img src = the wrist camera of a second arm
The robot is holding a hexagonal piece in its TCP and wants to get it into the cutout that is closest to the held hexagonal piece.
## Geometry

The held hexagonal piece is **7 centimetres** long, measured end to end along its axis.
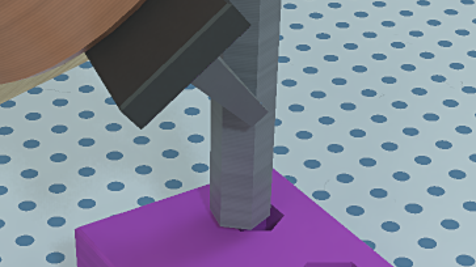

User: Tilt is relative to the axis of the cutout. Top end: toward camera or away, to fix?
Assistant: away
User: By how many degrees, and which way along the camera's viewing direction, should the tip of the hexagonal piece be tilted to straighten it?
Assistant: 3° toward the camera
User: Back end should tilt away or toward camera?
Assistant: away
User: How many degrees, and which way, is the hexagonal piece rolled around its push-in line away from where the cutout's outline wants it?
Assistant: 12° clockwise.
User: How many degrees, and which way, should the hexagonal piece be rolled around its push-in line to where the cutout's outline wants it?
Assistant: 12° counterclockwise.
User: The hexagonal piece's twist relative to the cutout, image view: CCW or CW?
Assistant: CW
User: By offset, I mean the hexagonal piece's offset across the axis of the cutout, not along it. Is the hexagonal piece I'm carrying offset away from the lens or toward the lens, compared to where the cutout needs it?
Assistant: It's offset toward the lens.
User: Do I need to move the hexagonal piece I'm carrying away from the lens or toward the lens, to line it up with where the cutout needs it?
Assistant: I need to move it away from the lens.
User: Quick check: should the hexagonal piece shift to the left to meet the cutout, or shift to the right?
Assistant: It should shift to the right.
